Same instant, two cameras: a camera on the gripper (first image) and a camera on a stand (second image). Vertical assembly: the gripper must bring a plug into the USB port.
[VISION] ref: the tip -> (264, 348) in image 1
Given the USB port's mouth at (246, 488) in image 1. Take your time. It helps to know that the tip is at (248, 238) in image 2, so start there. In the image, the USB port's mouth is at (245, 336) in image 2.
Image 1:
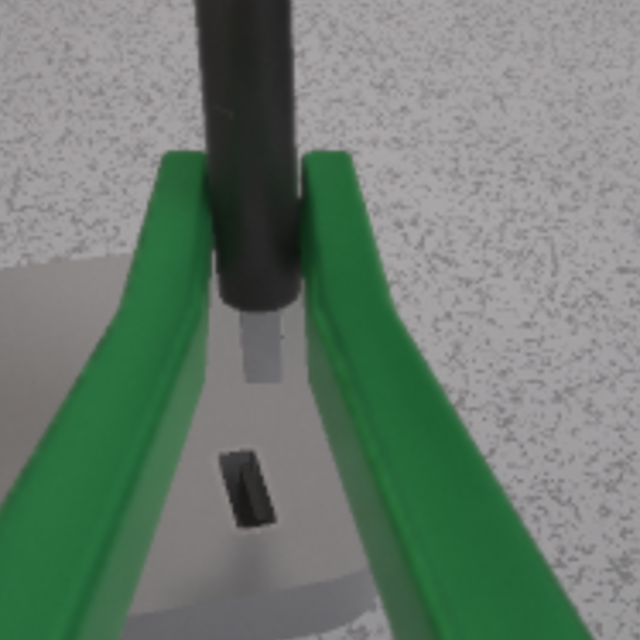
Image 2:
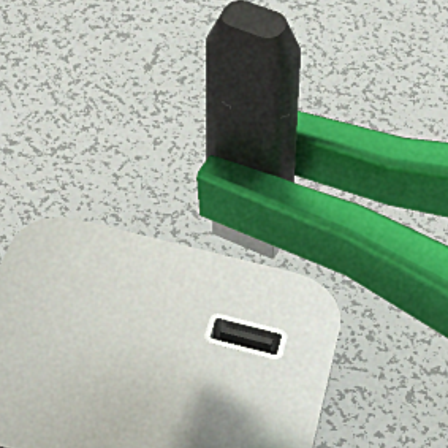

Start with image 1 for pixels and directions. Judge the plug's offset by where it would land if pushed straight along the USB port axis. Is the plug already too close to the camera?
No
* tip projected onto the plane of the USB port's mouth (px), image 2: (236, 324)
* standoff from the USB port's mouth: 24.2 mm
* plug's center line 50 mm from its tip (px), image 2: (253, 36)
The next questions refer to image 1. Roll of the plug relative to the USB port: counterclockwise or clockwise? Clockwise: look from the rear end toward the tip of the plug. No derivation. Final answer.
clockwise
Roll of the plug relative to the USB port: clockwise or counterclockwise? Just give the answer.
clockwise
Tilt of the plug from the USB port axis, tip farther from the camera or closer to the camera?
closer
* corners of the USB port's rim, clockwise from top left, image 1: (216, 454), (254, 448), (278, 523), (238, 530)
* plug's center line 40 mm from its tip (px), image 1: (247, 49)
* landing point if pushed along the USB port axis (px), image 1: (257, 472)
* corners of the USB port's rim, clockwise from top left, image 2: (215, 317), (282, 334), (276, 355), (209, 338)
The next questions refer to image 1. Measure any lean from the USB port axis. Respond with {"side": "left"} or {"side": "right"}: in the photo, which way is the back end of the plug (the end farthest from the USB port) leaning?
{"side": "left"}
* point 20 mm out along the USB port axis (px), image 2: (255, 265)
